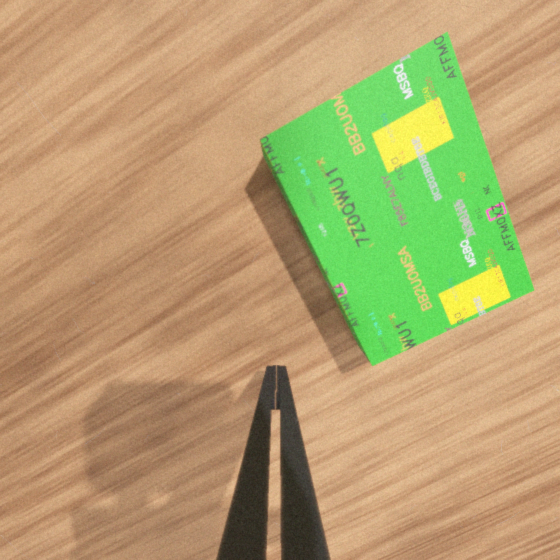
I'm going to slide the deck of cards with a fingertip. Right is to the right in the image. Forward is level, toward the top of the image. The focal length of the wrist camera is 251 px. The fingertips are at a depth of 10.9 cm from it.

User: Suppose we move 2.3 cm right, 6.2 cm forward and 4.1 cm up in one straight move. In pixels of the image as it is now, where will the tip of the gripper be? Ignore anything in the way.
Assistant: (374, 216)

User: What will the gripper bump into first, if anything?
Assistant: Nothing

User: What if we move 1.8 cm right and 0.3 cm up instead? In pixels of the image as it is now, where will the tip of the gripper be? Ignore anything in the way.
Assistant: (318, 372)
